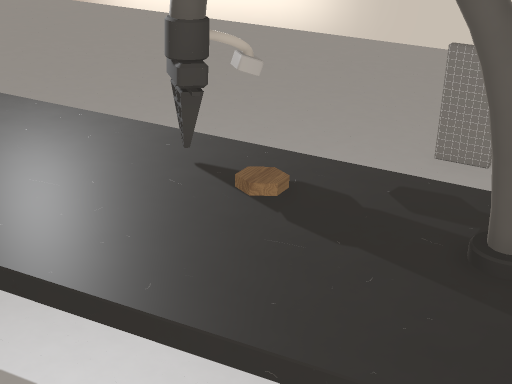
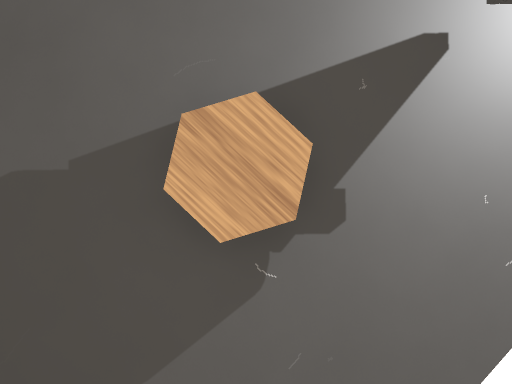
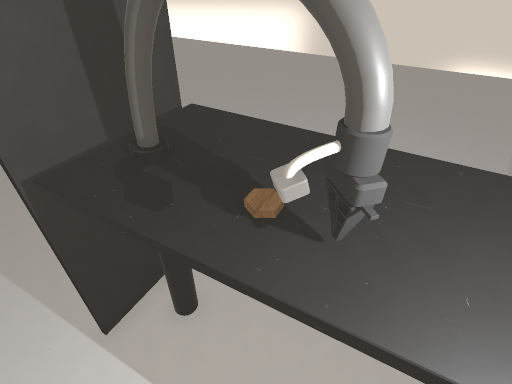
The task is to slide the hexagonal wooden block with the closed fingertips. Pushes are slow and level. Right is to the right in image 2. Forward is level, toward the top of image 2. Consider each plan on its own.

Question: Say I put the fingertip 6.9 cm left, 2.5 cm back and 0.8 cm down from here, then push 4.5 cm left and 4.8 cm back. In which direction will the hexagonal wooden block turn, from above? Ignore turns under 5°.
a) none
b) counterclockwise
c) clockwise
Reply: a

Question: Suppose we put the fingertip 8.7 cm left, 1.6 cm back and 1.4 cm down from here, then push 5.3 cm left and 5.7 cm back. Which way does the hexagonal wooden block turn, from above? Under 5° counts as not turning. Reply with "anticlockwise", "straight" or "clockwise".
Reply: anticlockwise

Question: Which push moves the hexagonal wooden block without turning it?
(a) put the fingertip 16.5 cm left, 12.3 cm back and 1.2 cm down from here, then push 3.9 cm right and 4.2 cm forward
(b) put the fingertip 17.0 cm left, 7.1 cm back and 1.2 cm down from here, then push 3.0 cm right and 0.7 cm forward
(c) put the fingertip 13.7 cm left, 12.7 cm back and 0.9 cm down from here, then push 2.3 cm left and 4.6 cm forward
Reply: (a)

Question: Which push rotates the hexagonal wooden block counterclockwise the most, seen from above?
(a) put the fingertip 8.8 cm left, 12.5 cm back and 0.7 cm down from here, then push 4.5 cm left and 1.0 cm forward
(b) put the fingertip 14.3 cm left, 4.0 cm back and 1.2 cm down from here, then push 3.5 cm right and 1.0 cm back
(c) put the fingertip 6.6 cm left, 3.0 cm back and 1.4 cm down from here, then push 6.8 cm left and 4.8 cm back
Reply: (c)

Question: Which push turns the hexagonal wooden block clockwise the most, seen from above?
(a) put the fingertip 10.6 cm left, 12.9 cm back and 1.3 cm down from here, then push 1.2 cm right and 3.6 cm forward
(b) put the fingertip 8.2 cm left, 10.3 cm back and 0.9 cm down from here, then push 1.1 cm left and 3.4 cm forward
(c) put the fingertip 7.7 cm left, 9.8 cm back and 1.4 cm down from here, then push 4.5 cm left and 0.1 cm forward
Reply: (c)
